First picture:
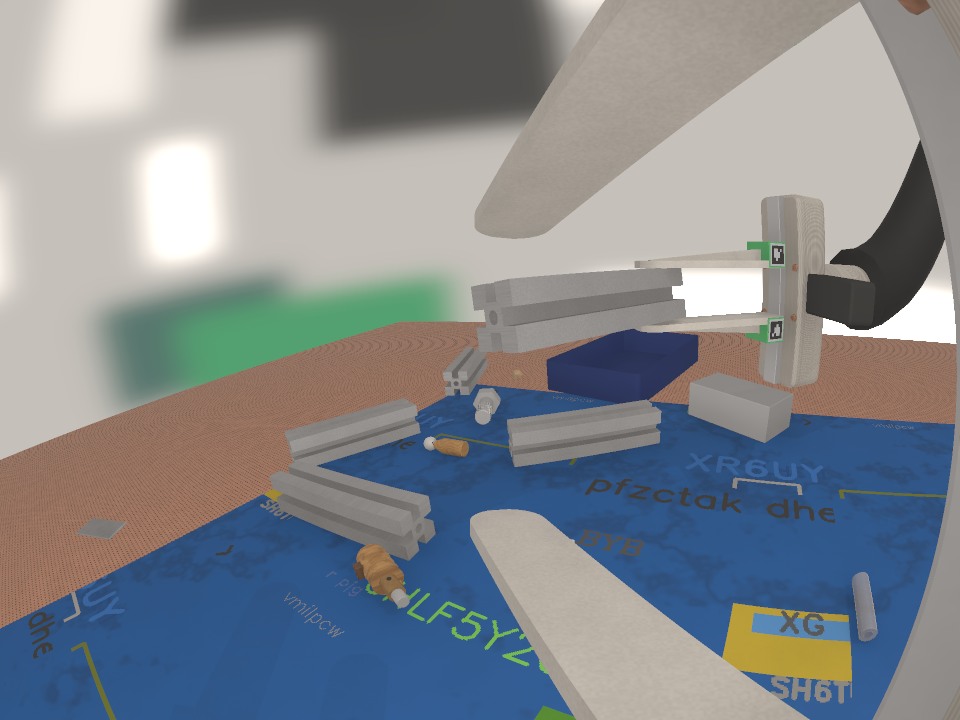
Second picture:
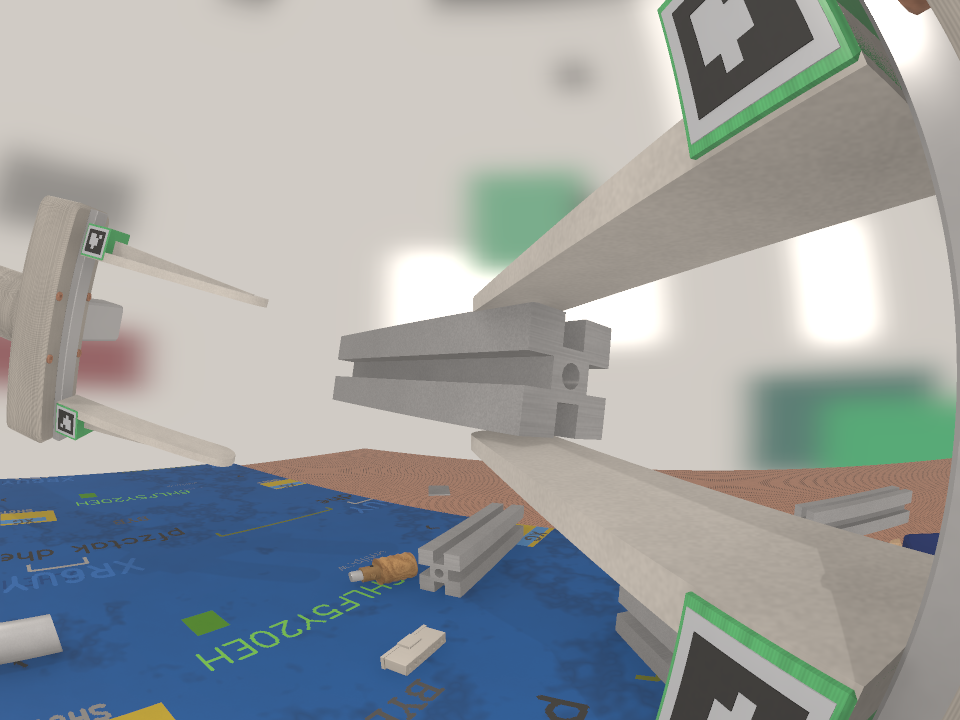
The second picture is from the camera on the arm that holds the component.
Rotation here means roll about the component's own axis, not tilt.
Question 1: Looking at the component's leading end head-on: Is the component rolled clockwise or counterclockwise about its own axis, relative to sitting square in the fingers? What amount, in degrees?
7° counterclockwise
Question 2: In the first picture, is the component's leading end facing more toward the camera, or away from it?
Toward
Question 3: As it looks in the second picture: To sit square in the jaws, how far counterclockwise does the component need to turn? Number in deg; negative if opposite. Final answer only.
+7
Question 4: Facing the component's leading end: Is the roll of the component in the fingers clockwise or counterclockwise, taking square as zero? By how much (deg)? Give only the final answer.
7° counterclockwise
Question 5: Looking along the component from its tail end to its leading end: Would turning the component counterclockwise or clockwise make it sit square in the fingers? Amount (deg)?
7° counterclockwise
